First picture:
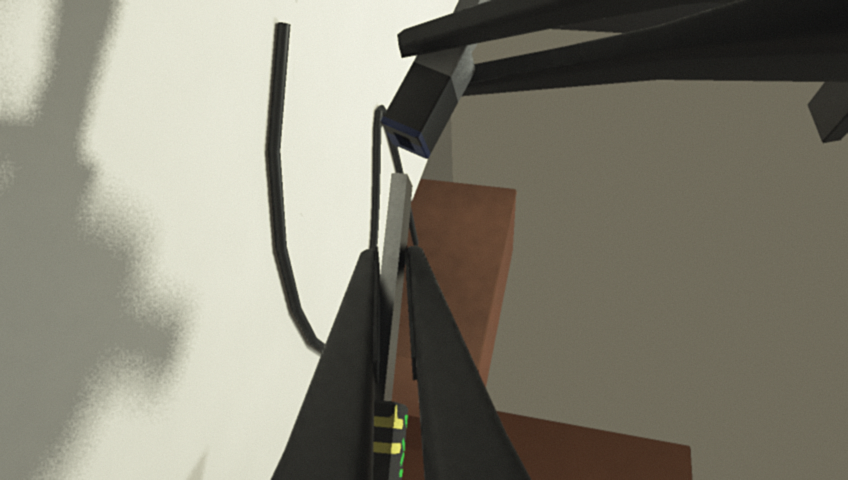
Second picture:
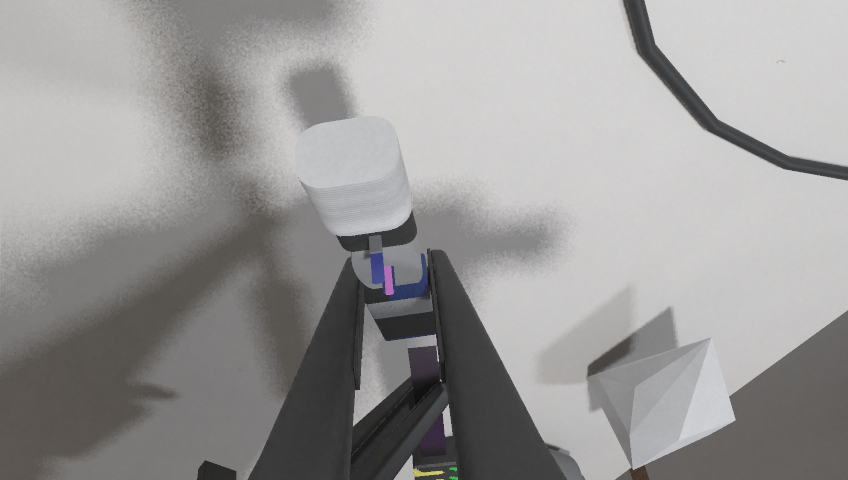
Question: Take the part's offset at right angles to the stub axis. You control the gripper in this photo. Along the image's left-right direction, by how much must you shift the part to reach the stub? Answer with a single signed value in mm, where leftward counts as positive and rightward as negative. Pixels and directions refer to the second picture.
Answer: -1.9 mm
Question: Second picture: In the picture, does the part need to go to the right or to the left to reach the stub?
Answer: It needs to go to the right.
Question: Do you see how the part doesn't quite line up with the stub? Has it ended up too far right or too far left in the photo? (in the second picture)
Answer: It's ended up too far left.
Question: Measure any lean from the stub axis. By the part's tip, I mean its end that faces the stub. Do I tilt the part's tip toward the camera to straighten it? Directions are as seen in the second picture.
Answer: Yes.
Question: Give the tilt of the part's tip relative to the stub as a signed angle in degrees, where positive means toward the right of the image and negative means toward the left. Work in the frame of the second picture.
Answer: +5°
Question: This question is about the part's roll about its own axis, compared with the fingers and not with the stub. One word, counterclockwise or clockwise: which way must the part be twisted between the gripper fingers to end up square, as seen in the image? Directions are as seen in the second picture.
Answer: clockwise
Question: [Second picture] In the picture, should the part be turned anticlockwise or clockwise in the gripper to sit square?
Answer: clockwise
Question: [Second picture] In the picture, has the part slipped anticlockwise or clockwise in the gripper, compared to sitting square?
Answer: anticlockwise
